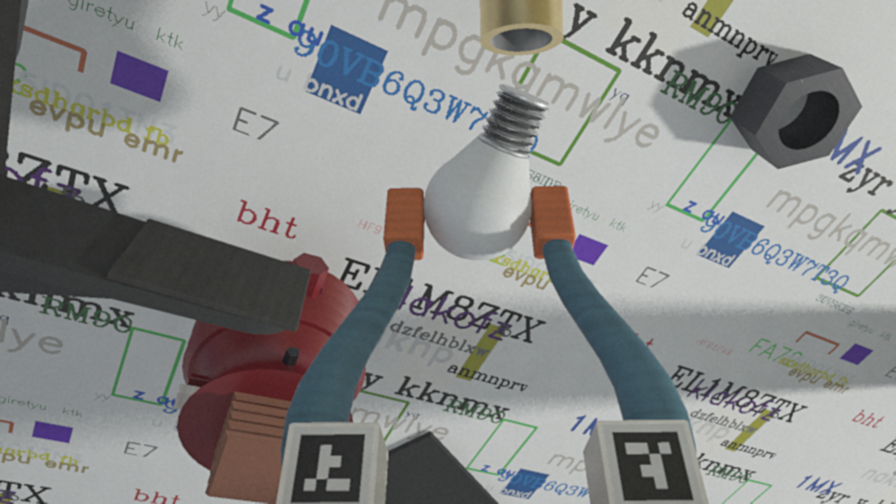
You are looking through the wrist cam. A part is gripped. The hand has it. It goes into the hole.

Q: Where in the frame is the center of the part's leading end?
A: [525, 93]
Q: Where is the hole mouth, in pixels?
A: [521, 40]
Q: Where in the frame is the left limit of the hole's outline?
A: [490, 42]
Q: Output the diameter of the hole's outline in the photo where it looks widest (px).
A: 61 px
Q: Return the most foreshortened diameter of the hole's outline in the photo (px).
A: 23 px
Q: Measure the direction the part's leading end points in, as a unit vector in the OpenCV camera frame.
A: [0.36, -0.87, -0.34]
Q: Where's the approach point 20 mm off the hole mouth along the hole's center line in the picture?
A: [522, 120]
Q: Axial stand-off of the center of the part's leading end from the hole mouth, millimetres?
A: 13.9 mm
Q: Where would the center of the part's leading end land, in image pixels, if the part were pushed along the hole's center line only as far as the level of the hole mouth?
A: [524, 37]
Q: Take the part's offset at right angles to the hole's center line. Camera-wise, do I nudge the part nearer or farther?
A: farther
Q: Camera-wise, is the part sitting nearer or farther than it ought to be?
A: nearer
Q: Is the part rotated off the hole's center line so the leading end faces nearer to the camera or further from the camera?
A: Nearer
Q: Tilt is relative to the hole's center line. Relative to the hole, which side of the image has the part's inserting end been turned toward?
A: Right
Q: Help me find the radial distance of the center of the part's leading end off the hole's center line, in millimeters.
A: 1.9 mm
